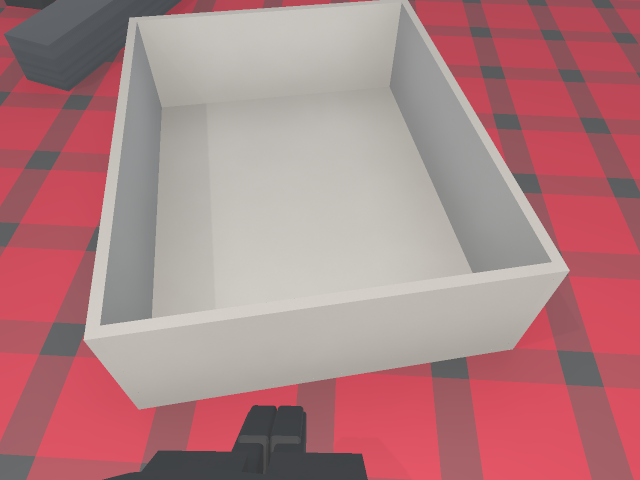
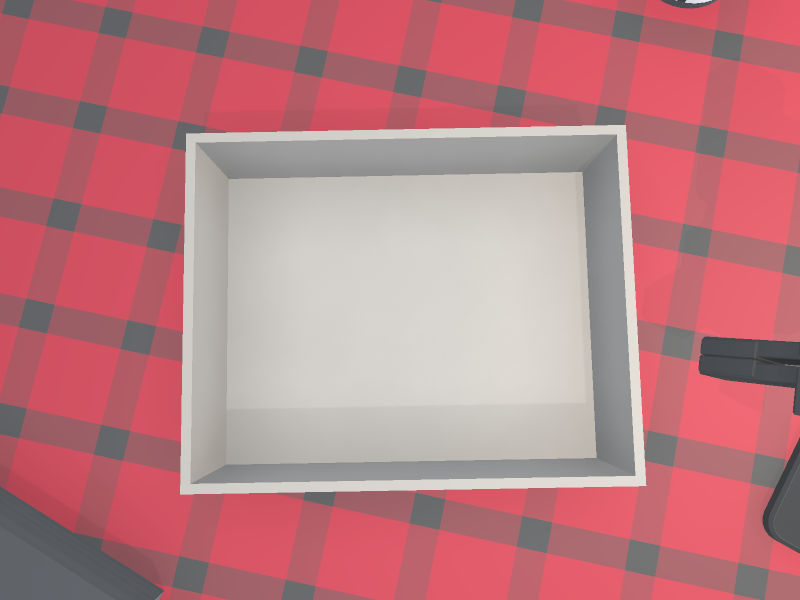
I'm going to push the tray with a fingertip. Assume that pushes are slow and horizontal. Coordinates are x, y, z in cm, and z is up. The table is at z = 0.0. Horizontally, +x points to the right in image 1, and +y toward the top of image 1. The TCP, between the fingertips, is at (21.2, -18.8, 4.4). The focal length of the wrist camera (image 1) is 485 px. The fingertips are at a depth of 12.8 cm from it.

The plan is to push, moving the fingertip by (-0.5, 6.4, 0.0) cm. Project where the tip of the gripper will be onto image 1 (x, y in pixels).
(271, 259)

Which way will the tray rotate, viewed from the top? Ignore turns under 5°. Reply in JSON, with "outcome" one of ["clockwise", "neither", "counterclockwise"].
{"outcome": "neither"}

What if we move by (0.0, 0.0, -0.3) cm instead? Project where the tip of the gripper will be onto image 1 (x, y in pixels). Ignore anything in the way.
(277, 457)

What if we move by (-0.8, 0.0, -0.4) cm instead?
(248, 458)

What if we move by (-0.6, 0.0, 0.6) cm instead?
(253, 447)

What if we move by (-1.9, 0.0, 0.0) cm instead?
(202, 453)
